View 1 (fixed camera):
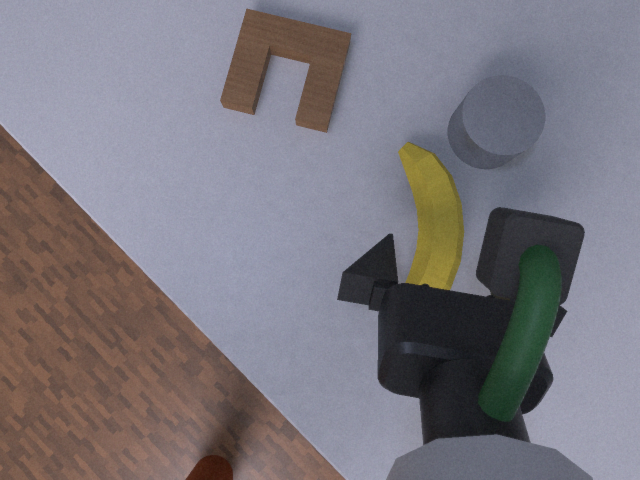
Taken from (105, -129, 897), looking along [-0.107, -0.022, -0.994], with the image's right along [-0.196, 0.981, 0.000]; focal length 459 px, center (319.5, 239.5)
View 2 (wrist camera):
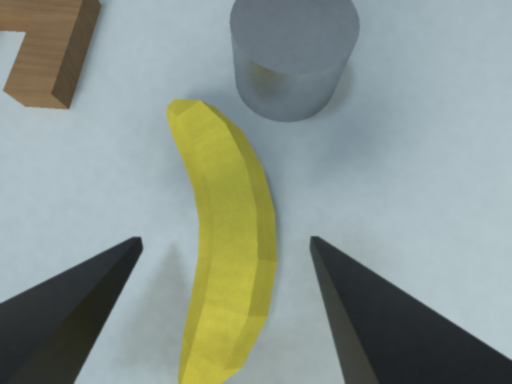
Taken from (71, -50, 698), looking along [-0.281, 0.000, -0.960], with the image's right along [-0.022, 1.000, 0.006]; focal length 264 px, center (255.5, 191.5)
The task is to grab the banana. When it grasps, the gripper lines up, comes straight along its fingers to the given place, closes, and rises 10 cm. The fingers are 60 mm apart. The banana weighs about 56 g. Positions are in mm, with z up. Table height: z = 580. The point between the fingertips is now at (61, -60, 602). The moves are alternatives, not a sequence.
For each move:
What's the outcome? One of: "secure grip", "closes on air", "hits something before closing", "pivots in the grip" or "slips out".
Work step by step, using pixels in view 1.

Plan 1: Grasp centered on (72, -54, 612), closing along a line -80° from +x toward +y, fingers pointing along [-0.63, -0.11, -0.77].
Open fingertips: (400, 261) and (497, 264)
Their height above the table: 32 mm
Way in: clear.
Between the pads: nothing. They close 5 mm short of it.
Answer: closes on air

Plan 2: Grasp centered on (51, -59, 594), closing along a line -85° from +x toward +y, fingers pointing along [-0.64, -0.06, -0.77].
Open fingertips: (394, 226) and (483, 236)
Their height above the table: 14 mm
Way in: clear.
The fingers overlap it by 19 mm from their tips.
Width at the pads: 30 mm
Once gripped, the pads press on it head-on.
Weight: about 56 g
Center of mass: (432, 230)
The pads can hold that.
Answer: secure grip

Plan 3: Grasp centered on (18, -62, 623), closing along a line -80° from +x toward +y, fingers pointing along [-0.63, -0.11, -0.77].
Open fingertips: (406, 171) and (504, 173)
Their height above the table: 43 mm
Way in: clear.
Between the pads: nothing. They close 22 mm to the side of it.
Answer: closes on air
